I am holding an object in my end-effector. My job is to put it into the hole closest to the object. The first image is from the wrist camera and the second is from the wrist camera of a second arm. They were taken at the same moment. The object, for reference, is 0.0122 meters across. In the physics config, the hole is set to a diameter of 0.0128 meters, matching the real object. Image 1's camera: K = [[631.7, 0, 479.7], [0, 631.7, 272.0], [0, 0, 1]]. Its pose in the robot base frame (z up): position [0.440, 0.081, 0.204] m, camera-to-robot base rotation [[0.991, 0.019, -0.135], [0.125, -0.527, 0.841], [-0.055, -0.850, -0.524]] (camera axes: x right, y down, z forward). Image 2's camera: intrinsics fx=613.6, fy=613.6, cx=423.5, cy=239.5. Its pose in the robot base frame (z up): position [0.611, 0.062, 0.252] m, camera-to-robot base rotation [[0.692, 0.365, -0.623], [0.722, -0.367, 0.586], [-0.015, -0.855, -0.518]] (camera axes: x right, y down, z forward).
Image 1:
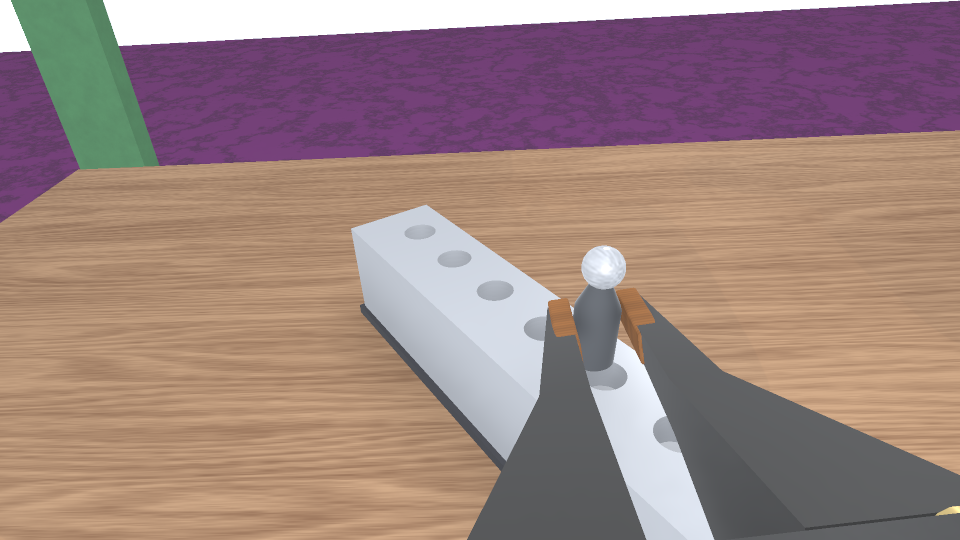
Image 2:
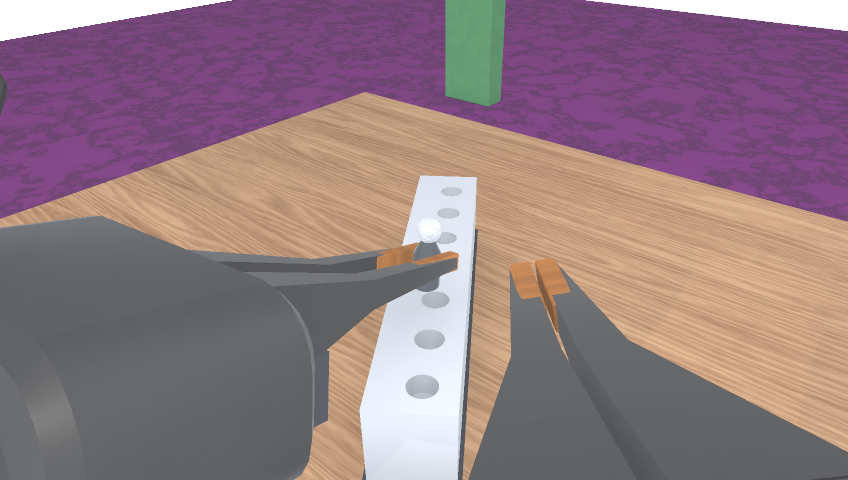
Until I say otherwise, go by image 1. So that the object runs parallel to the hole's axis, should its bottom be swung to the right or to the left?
right

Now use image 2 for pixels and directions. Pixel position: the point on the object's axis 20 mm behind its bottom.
(427, 247)

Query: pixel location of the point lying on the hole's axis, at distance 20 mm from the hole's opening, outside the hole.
(435, 262)

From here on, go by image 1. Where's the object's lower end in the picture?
(590, 358)

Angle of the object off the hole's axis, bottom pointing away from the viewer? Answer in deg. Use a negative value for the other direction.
-1

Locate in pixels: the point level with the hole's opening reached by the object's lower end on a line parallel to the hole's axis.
(589, 379)

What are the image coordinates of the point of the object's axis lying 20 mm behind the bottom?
(599, 297)

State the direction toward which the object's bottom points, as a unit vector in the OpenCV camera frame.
[-0.02, 0.85, 0.52]

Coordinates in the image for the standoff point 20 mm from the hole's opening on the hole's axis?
(607, 317)

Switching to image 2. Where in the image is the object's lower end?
(425, 284)

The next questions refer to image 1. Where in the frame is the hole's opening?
(604, 375)

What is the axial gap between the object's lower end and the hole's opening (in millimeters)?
8

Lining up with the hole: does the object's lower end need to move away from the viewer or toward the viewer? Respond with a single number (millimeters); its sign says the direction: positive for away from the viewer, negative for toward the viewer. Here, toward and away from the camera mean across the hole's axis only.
2

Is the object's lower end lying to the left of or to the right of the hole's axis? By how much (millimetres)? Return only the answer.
4 mm left

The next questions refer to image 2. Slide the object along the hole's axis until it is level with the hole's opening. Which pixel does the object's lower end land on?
(425, 297)

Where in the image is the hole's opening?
(435, 299)
